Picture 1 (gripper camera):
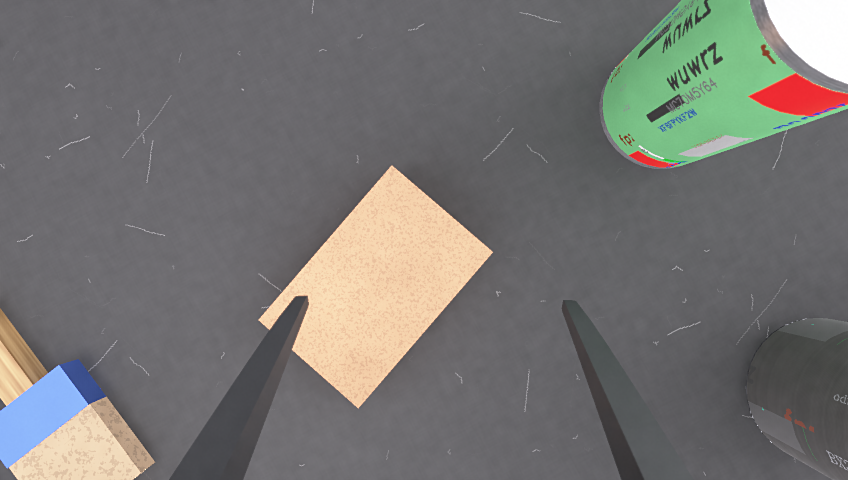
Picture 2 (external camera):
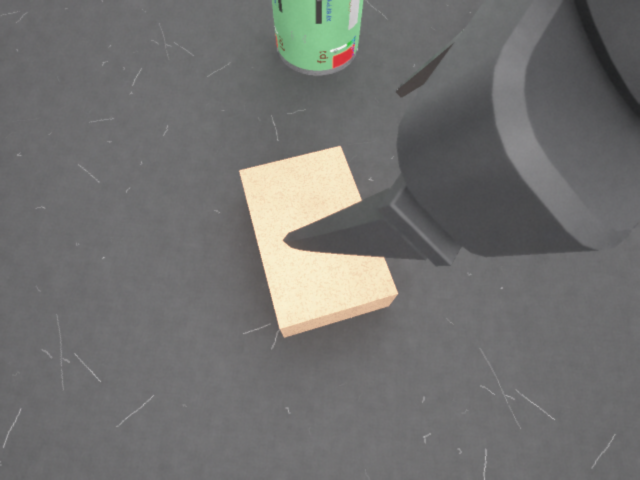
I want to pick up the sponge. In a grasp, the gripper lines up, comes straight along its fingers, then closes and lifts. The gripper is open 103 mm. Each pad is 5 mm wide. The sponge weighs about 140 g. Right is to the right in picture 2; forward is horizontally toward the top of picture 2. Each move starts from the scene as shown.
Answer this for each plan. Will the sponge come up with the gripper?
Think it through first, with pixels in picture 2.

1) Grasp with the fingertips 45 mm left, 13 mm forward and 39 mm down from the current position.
Open fingertips: (217, 243) and (317, 122)
Their height above the table: 24 mm
Way in: clear.
The fingers overlap it by 6 mm from their tips.
They meet a corner or a slope.
That's too steep for friction to hold.
Answer: No

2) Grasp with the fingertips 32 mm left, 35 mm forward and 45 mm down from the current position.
Open fingertips: (244, 213) and (335, 103)
Their height above the table: 17 mm
Way in: a finger hits the sponge at (250, 214).
Answer: No

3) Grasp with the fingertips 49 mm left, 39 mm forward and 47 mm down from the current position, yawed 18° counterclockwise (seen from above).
Open fingertips: (242, 219) and (290, 93)
Their height above the table: 16 mm
Way in: a finger hits the sponge at (251, 218).
Answer: No

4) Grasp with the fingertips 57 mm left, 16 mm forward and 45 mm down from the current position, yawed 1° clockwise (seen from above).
Open fingertips: (197, 241) and (299, 126)
Their height above the table: 17 mm
Way in: clear.
The fingers overlap it by 13 mm from their tips.
They meet a corner or a slope.
That's too steep for friction to hold.
Answer: No

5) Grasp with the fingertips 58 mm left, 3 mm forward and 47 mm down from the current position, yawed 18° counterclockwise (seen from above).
Open fingertips: (221, 275) and (275, 134)
Their height above the table: 15 mm
Way in: clear.
The fingers overlap it by 16 mm from their tips.
They meet a corner or a slope.
That's too steep for friction to hold.
Answer: No
